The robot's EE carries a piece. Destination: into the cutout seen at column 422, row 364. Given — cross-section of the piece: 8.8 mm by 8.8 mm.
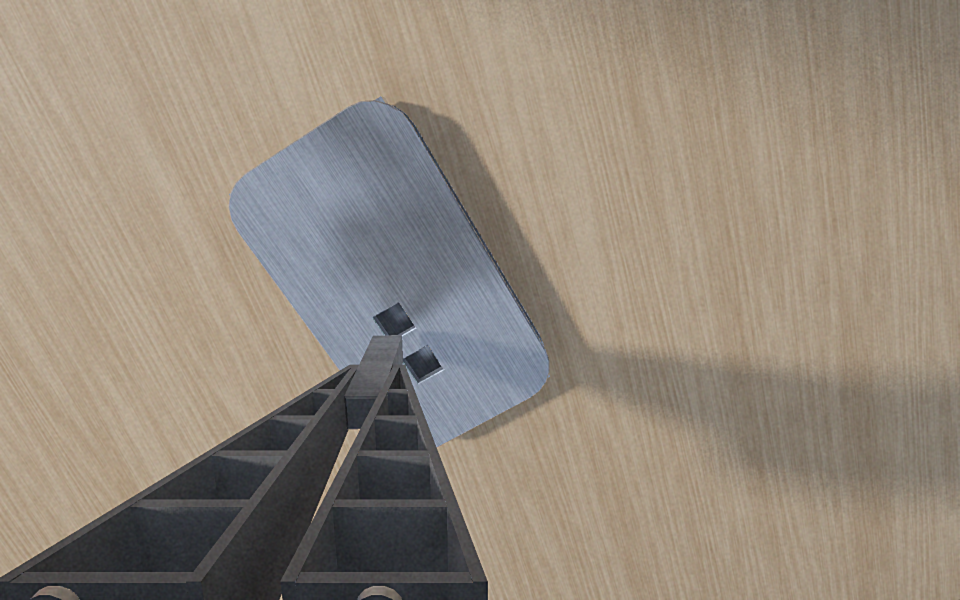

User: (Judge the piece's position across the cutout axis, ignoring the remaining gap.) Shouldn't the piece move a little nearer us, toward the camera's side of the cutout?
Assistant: No
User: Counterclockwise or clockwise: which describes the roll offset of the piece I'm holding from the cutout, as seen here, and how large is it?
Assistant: Clockwise, 30.5°.
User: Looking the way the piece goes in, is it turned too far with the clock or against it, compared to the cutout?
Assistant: With it
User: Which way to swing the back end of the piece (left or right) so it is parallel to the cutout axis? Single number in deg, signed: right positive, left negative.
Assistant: 0.0
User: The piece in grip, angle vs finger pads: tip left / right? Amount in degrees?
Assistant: Left, 1.2°
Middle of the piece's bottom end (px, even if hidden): [388, 348]
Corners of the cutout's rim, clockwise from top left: [401, 360], [427, 345], [443, 369], [418, 383]
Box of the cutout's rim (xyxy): [401, 345, 443, 383]
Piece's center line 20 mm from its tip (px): [377, 376]
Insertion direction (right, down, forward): [-0.02, -0.30, 0.95]
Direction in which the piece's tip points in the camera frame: [-0.02, -0.30, 0.95]
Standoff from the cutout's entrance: 11.3 mm
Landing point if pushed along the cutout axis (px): [393, 334]
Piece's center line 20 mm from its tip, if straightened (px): [377, 376]
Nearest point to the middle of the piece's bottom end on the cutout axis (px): [419, 379]
